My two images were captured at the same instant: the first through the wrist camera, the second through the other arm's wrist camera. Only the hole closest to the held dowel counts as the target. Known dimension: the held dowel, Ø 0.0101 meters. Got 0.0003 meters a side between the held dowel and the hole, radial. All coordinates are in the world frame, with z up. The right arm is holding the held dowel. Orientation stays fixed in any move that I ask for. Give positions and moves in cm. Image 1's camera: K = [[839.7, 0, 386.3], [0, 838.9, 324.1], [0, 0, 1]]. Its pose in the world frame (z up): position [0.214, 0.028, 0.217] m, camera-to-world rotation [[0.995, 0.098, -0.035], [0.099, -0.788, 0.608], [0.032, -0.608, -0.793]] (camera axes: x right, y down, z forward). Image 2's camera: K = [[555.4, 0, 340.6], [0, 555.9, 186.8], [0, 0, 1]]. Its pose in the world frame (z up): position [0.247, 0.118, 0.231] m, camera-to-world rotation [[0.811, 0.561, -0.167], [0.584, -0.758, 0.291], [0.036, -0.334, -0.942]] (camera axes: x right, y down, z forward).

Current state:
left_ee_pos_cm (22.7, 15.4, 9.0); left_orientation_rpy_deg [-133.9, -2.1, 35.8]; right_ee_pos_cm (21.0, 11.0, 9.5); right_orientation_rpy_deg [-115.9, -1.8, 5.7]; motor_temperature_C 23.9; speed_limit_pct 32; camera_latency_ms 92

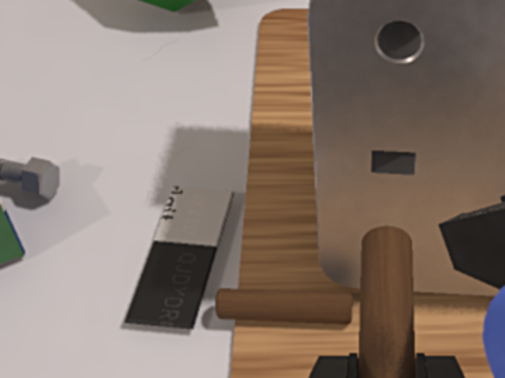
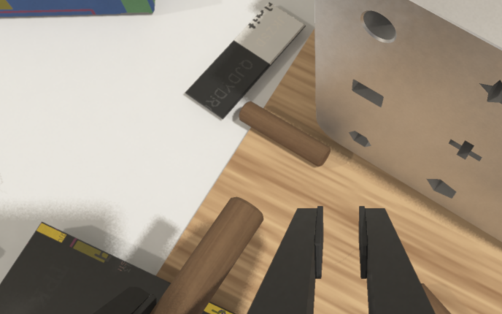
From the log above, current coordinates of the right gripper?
(21.0, 11.0, 9.5)

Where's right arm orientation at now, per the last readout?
[-115.9, -1.8, 5.7]

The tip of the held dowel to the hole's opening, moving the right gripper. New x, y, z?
(20.7, 17.3, 9.8)
